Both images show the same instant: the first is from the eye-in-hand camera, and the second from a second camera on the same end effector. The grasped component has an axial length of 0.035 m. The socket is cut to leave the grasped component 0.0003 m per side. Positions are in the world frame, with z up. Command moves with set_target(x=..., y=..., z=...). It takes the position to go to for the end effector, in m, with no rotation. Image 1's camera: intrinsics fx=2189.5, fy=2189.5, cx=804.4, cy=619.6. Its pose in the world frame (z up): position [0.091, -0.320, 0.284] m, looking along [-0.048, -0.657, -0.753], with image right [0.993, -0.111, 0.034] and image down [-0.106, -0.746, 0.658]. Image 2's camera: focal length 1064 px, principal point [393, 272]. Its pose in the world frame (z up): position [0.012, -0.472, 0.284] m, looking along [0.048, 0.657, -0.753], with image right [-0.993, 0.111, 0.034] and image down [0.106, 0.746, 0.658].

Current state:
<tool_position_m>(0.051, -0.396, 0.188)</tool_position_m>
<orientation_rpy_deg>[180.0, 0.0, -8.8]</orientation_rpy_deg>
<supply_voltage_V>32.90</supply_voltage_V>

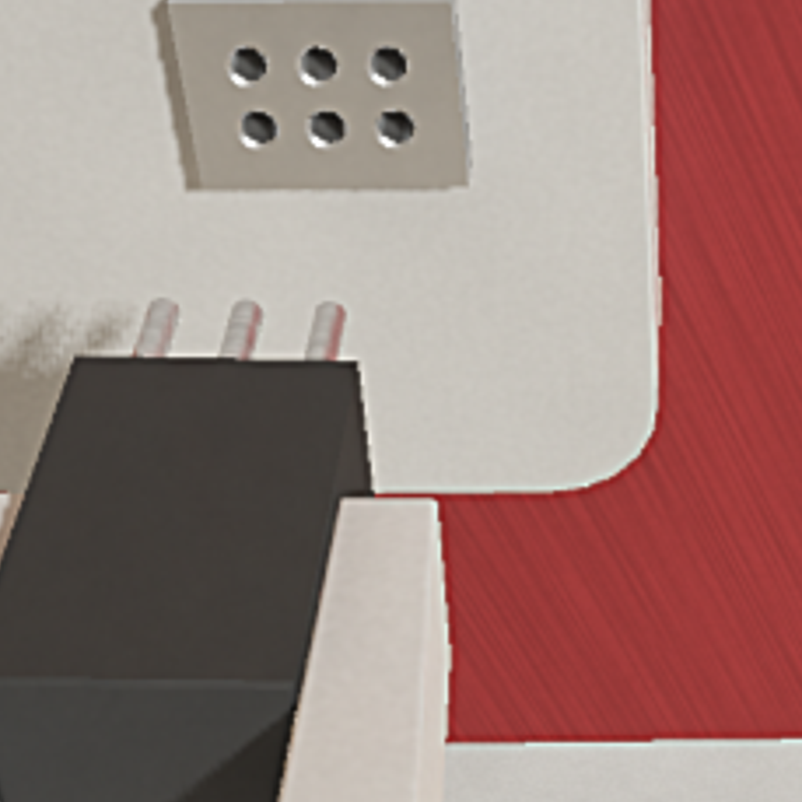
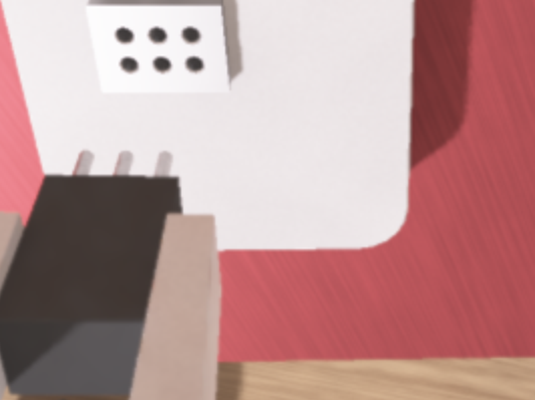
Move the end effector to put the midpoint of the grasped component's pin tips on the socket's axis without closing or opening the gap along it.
set_target(x=0.051, y=-0.396, z=0.188)

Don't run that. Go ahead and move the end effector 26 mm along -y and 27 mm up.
set_target(x=0.051, y=-0.422, z=0.215)
